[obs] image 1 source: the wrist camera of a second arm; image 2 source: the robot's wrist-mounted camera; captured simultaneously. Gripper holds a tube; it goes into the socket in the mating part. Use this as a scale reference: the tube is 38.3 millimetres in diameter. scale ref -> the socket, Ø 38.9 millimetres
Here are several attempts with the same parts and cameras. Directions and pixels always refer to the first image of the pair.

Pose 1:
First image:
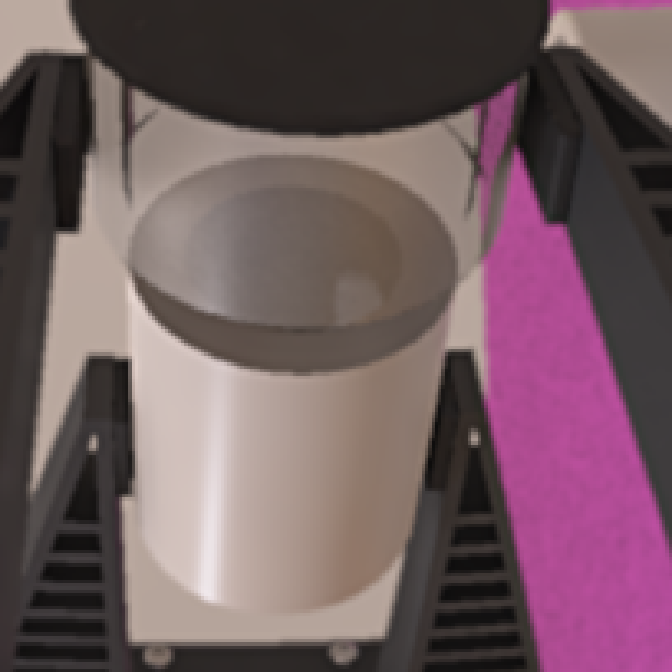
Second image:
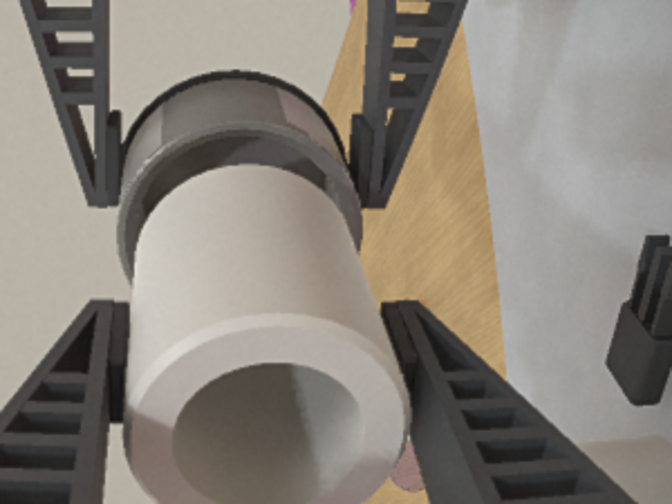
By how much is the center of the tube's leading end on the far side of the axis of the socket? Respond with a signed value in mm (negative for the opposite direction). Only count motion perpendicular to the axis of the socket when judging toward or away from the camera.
0.0
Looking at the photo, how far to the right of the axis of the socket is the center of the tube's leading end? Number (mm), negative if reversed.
0.0
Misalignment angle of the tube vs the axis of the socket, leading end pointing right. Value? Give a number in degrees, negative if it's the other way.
0
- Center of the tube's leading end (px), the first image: (293, 254)
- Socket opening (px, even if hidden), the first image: (298, 184)

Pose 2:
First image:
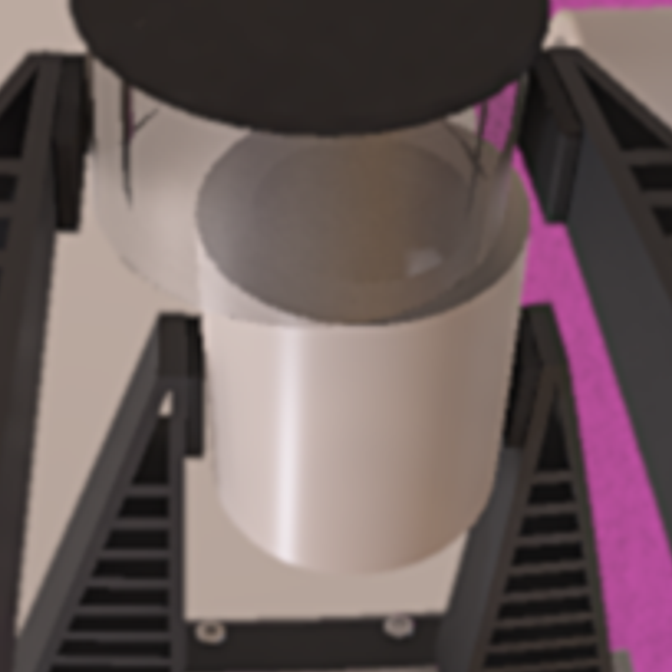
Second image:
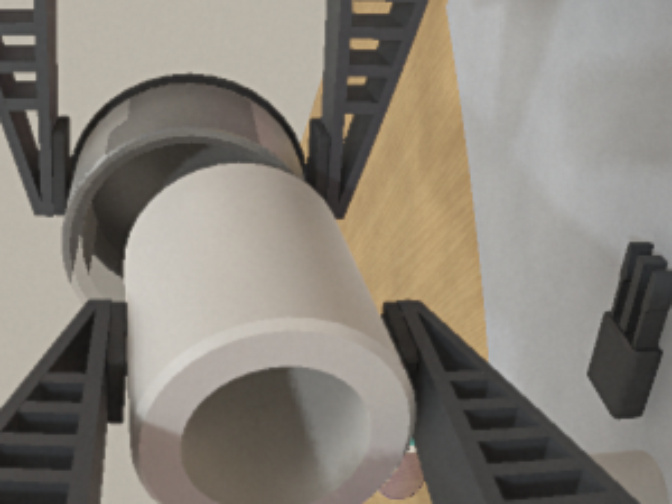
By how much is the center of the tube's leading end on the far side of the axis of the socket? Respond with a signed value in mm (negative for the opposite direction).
1.9
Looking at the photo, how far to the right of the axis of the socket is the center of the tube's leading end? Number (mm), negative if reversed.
7.5
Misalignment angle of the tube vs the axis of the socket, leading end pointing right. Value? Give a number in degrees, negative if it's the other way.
-3
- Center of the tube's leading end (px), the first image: (363, 205)
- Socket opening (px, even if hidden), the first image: (298, 184)

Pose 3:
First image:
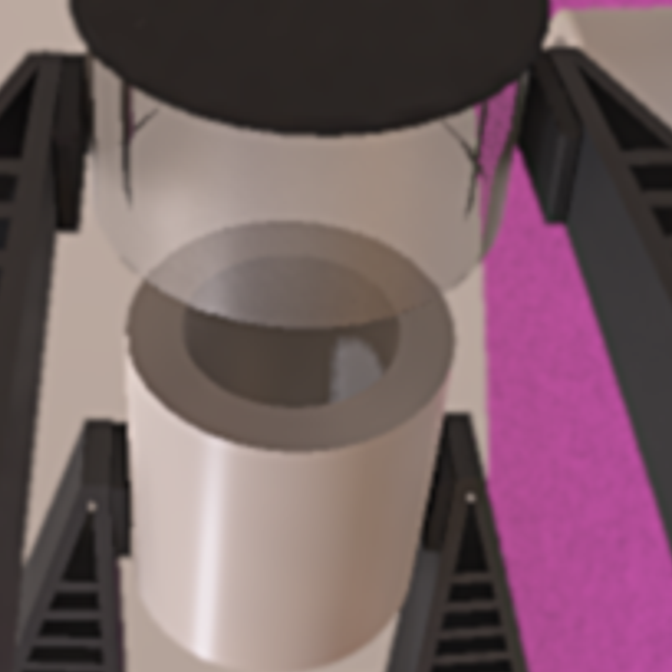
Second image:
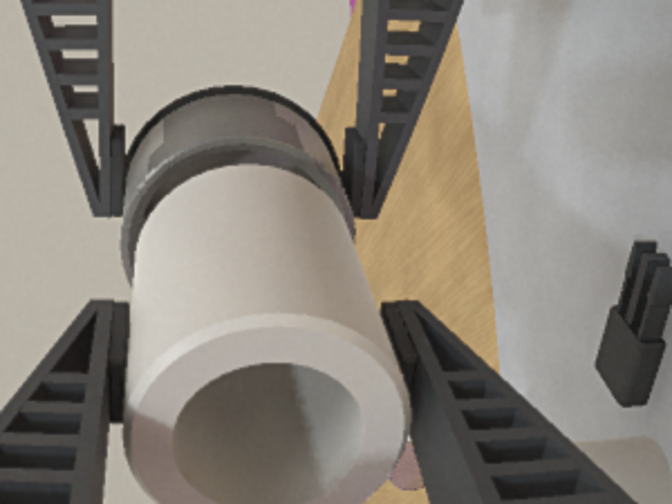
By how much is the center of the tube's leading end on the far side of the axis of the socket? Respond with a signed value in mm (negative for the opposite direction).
-5.3
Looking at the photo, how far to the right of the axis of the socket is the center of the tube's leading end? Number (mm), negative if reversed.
0.3
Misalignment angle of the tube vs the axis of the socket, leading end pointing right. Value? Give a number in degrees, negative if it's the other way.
0
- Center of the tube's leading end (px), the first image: (291, 327)
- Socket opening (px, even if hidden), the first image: (298, 184)

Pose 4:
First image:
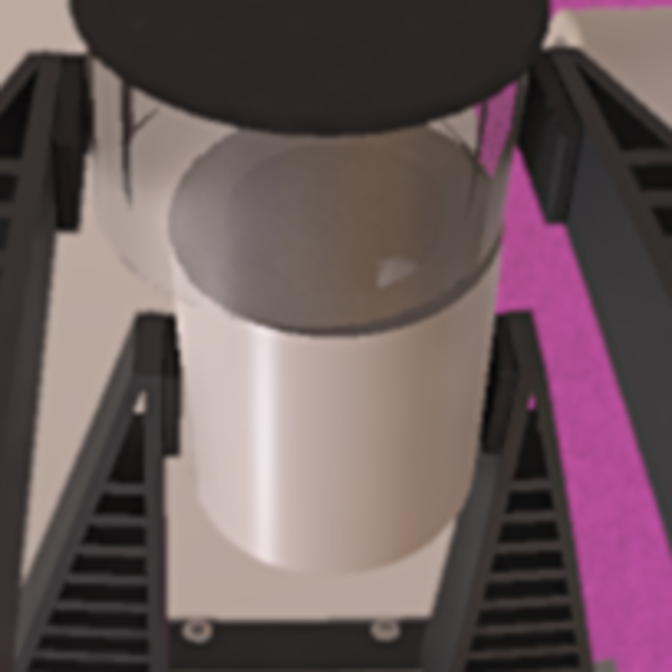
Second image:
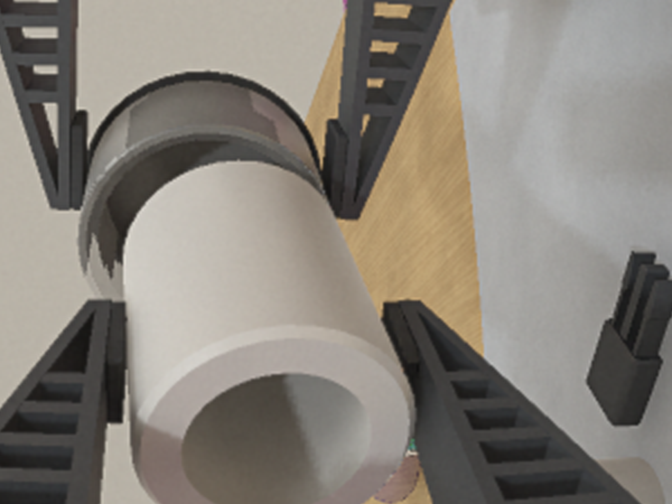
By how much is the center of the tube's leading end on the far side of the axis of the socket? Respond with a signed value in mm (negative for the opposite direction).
0.9
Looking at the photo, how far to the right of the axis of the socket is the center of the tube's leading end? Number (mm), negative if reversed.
4.4
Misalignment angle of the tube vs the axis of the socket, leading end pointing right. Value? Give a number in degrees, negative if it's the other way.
-4
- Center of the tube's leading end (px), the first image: (336, 212)
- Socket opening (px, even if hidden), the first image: (298, 184)
